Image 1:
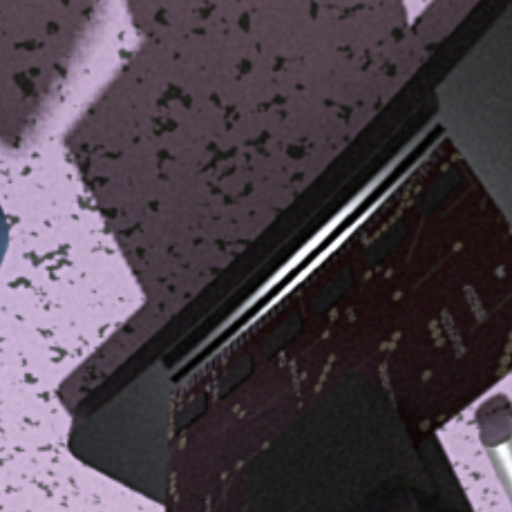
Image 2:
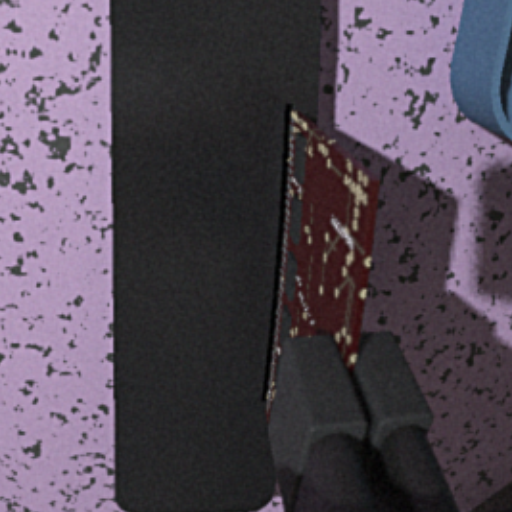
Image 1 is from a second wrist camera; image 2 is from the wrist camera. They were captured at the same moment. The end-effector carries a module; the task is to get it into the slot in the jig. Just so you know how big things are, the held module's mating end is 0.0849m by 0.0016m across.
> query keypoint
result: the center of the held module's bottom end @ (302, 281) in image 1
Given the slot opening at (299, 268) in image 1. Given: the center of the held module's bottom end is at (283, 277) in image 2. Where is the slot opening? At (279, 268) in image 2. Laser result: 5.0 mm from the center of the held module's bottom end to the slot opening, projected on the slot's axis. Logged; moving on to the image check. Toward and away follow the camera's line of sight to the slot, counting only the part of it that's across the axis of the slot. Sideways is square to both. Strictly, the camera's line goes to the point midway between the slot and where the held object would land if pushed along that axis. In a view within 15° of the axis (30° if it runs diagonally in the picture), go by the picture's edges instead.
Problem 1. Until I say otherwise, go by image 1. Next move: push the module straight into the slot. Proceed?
Yes. It's lined up and straight, so guide it straight in.
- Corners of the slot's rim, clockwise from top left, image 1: (173, 376), (433, 129), (439, 135), (179, 380)
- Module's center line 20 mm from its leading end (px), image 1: (315, 343)
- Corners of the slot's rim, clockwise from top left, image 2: (285, 111), (293, 111), (269, 398), (262, 398)
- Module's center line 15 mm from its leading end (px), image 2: (295, 305)
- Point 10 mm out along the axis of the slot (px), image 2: (287, 285)
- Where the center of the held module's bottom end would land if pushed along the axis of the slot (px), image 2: (279, 269)
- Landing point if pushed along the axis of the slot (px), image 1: (299, 268)
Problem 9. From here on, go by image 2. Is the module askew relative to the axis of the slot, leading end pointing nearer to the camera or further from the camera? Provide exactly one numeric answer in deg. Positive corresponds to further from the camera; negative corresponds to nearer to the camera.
0.3
